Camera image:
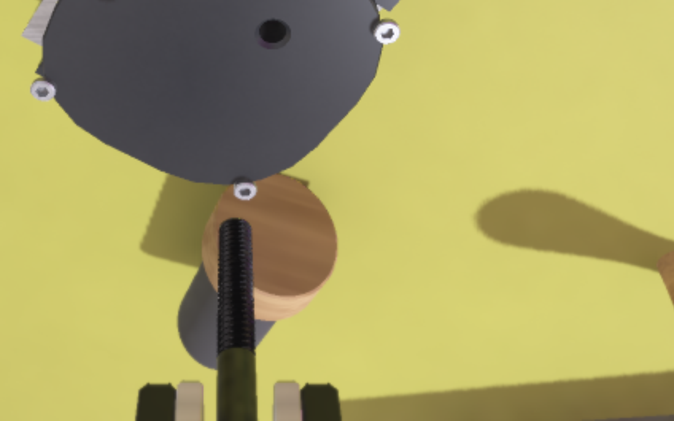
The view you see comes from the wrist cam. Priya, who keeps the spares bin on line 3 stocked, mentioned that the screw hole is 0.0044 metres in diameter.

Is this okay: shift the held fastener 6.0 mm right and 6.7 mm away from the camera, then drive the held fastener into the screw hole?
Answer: Not yet. That move goes the wrong way. Tilt the held fastener's rear end 3° toward the camera, pivoting on its tip. Move the held fastener 6.0 mm right and 6.7 mm toward the camera. Then slide it straight in.
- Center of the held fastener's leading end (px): (235, 227)
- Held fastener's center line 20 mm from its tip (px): (236, 409)
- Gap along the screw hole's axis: 31.4 mm
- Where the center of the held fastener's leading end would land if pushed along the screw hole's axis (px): (236, 70)
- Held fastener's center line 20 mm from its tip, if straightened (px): (233, 404)
